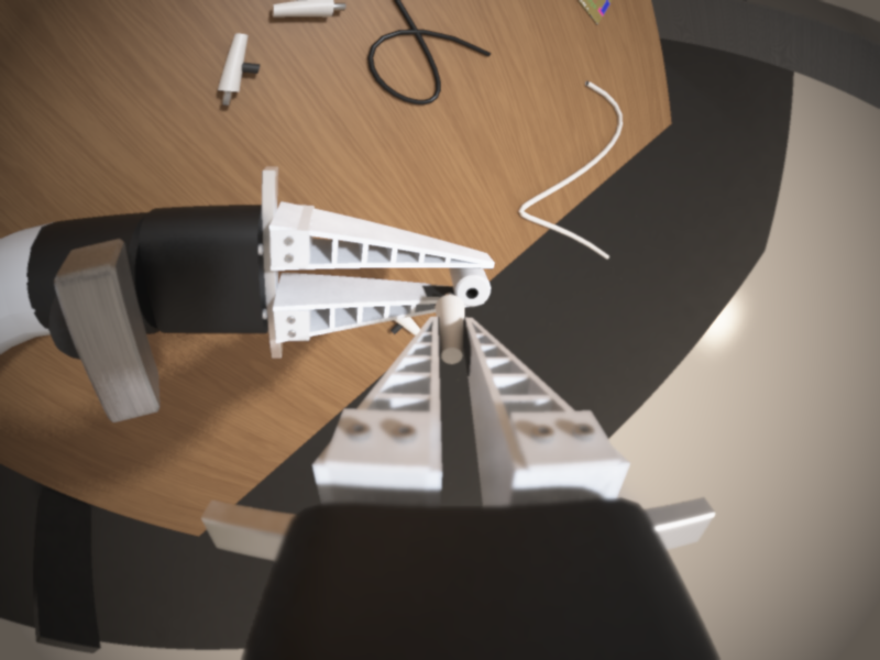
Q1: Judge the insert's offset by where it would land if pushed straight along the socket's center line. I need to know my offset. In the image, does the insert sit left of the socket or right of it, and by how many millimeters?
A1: Left of it, 11.6 mm
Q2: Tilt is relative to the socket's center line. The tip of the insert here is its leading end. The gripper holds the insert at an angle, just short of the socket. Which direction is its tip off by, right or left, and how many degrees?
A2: Right, 5 degrees
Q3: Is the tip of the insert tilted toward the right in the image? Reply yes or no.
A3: yes
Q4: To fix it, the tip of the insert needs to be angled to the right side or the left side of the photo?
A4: It needs to be angled to the left side.
